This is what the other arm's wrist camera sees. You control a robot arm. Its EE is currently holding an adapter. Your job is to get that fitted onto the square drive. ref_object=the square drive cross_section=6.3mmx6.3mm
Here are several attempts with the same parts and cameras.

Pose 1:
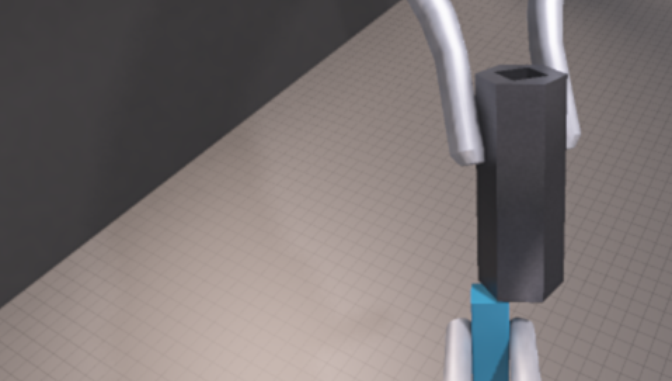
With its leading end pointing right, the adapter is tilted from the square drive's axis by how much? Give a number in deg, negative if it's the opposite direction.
0
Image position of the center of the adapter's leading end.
(520, 282)
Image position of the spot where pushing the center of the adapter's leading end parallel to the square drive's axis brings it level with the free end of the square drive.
(520, 283)

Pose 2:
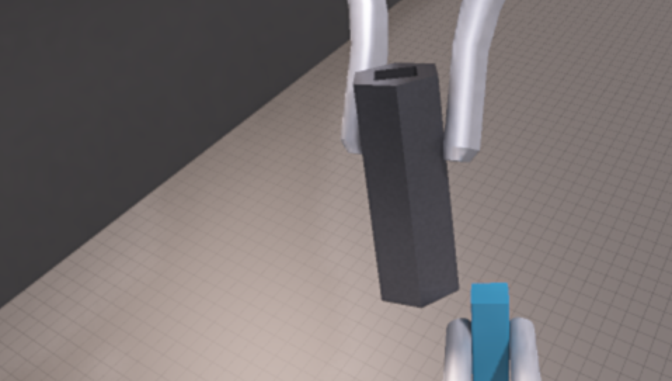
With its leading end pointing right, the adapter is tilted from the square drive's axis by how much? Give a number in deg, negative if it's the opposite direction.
4
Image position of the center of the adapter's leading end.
(419, 284)
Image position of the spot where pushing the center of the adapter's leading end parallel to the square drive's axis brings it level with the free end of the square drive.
(420, 291)

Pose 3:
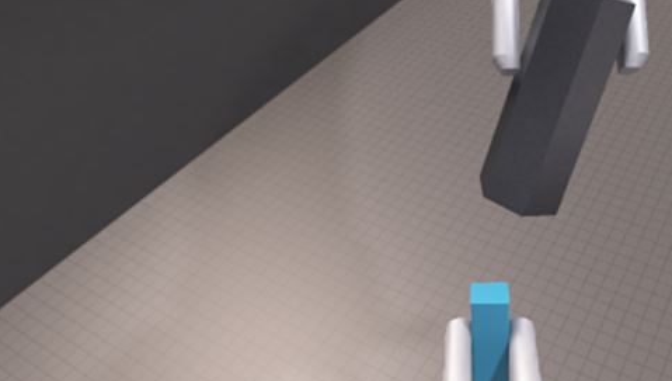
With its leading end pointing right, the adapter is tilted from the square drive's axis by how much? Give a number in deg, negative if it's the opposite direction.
-18
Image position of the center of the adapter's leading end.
(516, 196)
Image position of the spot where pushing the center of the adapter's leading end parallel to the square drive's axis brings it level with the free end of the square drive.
(516, 279)

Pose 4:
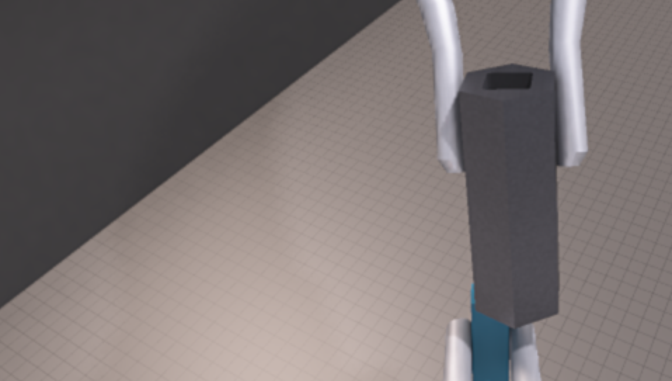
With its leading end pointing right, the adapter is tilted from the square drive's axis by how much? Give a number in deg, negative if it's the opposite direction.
3
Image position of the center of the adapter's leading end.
(518, 298)
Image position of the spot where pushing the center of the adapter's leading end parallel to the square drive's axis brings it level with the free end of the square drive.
(518, 312)

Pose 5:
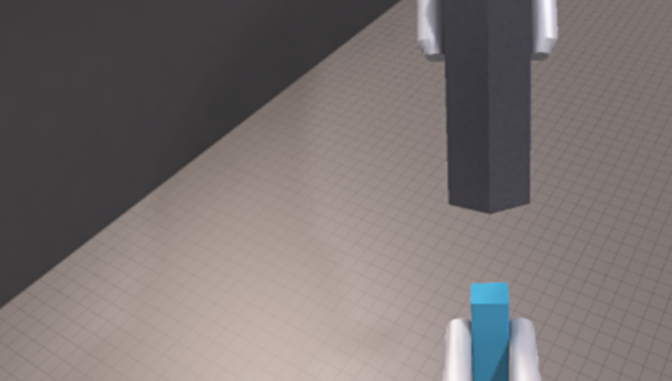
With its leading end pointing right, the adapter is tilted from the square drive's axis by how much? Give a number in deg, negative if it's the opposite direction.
0
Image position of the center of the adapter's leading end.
(488, 195)
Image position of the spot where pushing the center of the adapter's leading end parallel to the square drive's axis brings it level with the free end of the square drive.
(489, 293)

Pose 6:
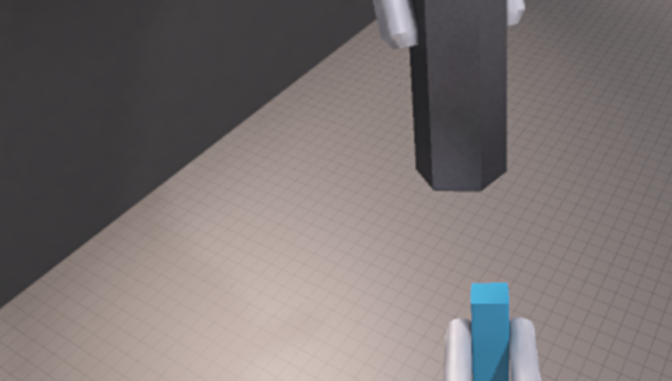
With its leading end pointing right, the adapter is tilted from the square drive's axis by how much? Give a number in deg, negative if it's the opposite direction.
0
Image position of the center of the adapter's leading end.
(461, 172)
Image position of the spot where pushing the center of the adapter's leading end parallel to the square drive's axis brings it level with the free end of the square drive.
(463, 291)

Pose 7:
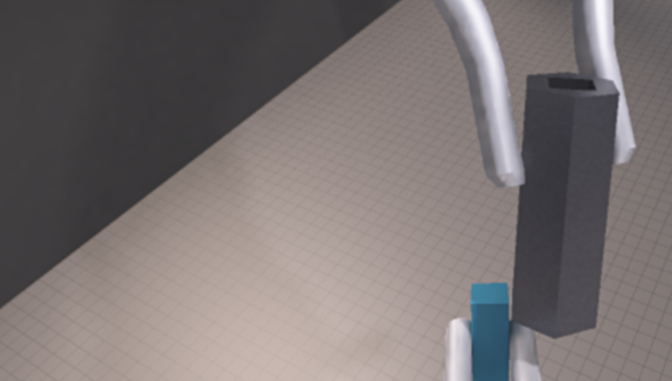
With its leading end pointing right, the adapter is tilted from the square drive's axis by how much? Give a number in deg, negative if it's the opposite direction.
-3
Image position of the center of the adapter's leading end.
(552, 311)
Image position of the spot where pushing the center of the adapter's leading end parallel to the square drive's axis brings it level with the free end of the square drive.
(552, 318)
